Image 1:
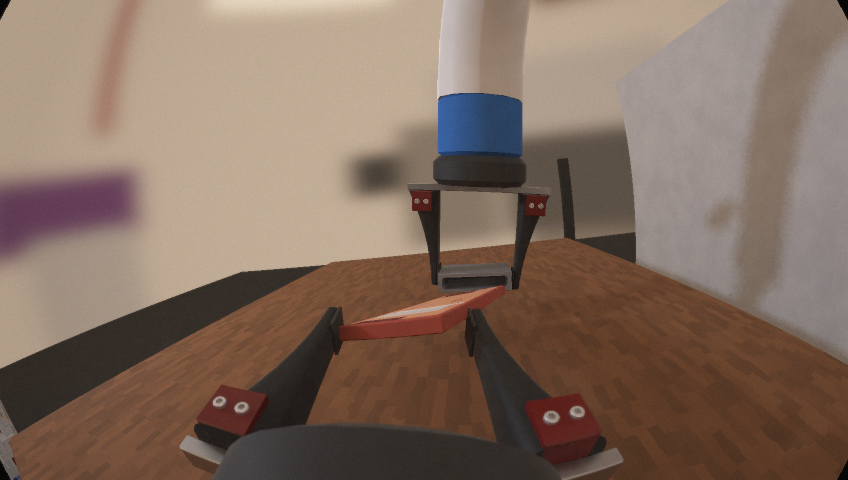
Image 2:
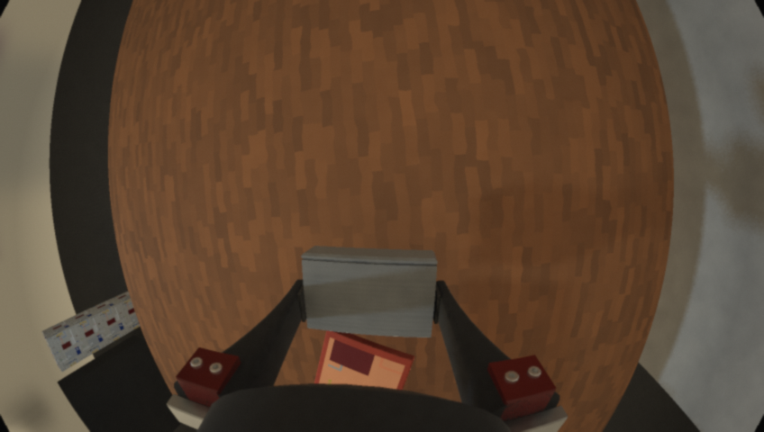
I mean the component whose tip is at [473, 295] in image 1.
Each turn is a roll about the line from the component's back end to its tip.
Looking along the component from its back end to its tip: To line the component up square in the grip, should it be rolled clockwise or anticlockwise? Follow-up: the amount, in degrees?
Clockwise, 12 degrees

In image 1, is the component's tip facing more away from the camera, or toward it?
Away

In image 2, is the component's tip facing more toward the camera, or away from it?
Toward

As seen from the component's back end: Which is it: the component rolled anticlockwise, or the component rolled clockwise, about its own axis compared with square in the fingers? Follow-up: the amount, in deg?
Anticlockwise, 12 degrees
